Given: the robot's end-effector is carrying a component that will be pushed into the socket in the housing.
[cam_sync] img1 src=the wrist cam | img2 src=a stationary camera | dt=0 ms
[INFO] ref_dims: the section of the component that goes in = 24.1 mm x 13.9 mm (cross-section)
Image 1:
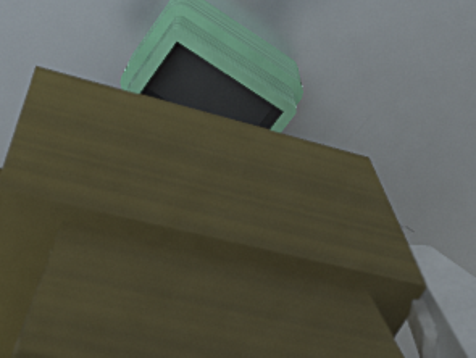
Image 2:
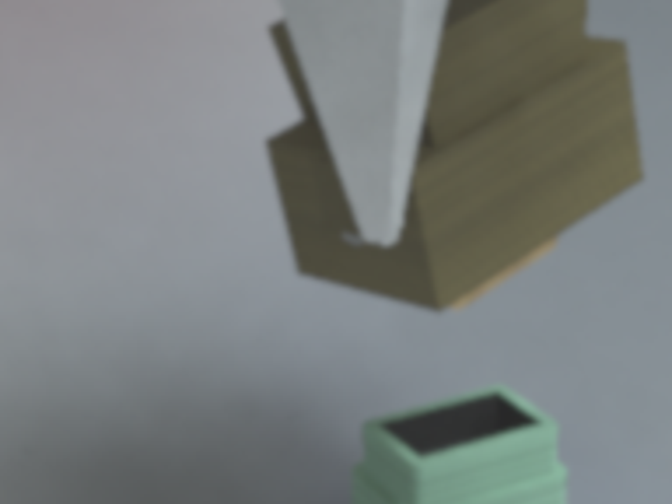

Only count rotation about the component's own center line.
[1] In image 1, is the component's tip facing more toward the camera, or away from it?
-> Away

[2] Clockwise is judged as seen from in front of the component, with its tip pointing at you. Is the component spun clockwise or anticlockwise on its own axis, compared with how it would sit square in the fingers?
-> Anticlockwise

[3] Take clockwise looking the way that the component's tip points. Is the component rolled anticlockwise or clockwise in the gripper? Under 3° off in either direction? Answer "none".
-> Clockwise

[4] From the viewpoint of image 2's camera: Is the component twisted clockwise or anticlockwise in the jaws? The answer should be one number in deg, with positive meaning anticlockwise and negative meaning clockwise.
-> -21.9

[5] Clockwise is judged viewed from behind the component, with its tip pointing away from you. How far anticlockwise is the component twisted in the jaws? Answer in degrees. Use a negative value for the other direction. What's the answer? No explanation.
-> -21.9
